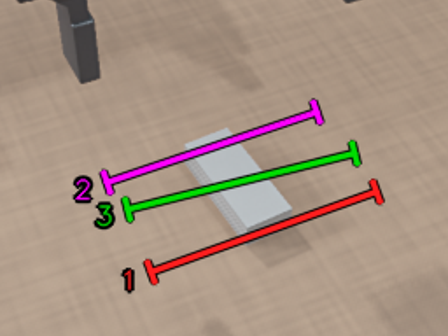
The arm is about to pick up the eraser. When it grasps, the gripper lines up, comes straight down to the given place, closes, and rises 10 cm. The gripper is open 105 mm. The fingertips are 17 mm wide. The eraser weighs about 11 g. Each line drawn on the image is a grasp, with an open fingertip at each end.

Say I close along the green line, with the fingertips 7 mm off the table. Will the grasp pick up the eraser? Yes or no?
Yes
